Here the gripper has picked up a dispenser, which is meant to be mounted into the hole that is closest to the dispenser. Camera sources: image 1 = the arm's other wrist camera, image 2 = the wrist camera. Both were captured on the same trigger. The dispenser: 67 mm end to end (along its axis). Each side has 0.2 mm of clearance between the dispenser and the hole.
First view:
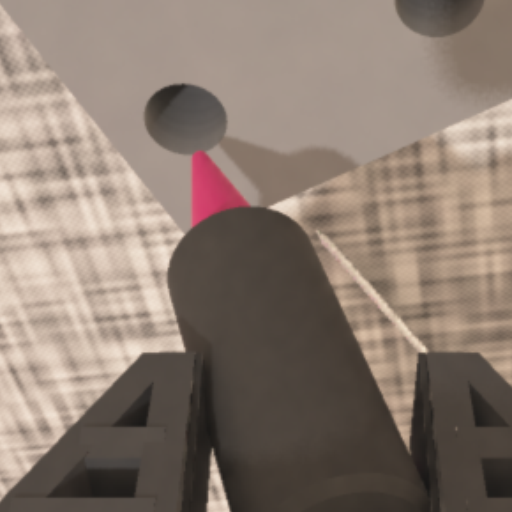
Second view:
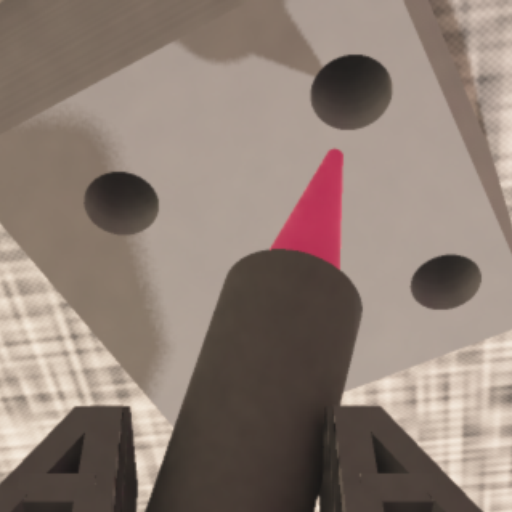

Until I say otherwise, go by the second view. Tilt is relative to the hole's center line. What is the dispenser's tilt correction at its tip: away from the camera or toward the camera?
The tip needs 5° away from the camera.

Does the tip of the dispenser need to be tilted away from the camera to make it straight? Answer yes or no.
yes

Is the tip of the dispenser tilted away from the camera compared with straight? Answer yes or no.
no

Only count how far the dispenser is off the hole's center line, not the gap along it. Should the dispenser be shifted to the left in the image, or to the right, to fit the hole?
It should be shifted to the right.

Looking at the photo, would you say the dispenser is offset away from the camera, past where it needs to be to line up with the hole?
Yes

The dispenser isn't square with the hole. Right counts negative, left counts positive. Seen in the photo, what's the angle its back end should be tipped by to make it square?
-15°

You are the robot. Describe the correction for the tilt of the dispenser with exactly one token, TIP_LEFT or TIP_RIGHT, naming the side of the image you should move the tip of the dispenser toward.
TIP_LEFT

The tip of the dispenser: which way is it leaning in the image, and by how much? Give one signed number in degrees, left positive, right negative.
-15°
